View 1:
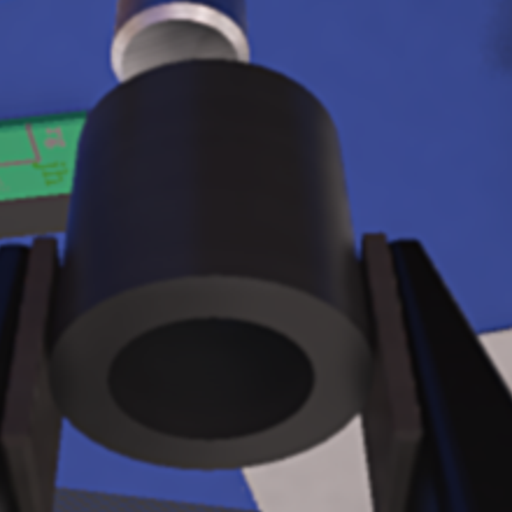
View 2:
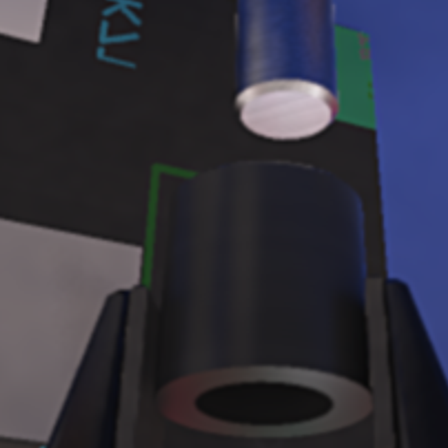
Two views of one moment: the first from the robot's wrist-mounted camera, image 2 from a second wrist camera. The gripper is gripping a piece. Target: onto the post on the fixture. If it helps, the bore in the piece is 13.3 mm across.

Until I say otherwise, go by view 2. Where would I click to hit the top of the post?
(286, 115)

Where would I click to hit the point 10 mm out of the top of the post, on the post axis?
(287, 195)

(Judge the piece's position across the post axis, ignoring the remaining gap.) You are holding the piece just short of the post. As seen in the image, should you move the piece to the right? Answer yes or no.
Yes

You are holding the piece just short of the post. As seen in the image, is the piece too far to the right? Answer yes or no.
No

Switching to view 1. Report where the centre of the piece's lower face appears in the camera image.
(209, 157)

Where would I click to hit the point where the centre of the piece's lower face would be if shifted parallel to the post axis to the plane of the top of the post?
(208, 65)

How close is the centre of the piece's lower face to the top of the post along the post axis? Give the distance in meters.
0.011 m

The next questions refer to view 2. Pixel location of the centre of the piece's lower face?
(265, 207)

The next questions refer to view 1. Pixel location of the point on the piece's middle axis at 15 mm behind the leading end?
(210, 314)

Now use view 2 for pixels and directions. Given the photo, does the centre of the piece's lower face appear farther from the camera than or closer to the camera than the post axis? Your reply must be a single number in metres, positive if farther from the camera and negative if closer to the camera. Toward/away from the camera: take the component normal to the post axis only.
0.000

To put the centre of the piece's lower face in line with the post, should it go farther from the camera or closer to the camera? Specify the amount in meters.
0.000 m

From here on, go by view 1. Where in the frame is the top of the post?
(180, 65)

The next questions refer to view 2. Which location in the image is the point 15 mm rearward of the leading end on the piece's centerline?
(264, 348)

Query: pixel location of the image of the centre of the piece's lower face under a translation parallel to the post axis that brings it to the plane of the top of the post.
(265, 116)

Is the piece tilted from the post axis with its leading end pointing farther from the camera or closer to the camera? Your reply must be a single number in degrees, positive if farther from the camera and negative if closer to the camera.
0

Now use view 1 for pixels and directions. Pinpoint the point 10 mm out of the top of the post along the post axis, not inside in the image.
(178, 145)
